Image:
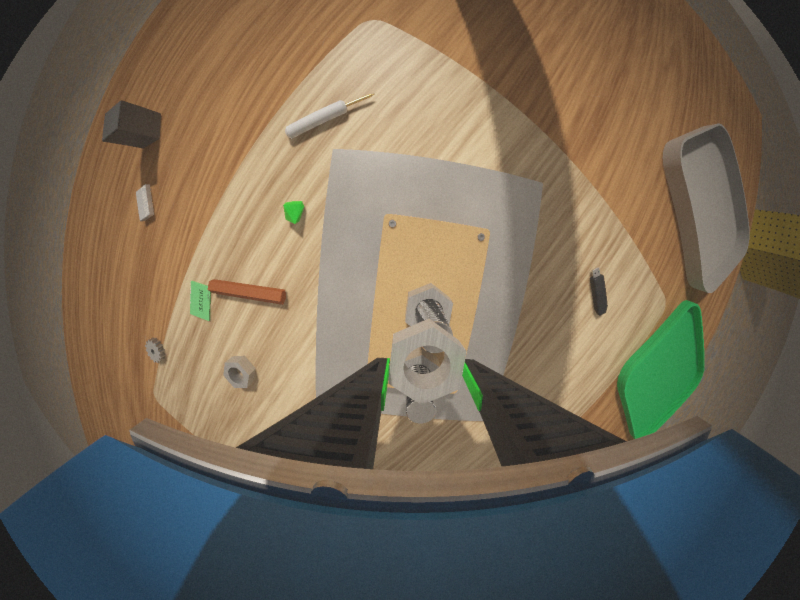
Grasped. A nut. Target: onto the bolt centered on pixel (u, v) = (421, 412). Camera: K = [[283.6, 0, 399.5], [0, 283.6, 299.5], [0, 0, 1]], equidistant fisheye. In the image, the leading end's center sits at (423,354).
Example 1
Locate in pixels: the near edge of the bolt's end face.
(420,401)
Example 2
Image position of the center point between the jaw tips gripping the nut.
(425,365)
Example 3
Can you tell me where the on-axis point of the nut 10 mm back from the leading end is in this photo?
(426,364)
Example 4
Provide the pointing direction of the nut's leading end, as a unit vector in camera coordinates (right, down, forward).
[-0.01, -0.15, 0.99]
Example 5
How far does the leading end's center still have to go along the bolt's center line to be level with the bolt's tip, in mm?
16.0 mm
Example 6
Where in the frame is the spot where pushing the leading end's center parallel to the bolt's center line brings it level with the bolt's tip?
(421,339)
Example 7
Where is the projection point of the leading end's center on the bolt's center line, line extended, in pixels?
(423,433)
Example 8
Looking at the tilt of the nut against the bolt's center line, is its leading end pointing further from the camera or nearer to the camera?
further
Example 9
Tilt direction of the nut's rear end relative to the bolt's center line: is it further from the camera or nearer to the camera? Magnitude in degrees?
6° nearer
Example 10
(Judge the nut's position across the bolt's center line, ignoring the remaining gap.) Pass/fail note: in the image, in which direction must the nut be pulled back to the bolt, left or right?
Left
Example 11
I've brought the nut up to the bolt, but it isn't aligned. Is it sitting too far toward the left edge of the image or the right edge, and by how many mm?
The right edge, 3.9 mm
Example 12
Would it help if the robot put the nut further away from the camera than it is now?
Yes
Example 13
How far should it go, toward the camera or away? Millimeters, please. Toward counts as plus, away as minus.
-40.9 mm
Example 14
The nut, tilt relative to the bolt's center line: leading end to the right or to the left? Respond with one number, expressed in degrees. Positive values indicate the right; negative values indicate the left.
-2
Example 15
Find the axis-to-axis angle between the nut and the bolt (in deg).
7
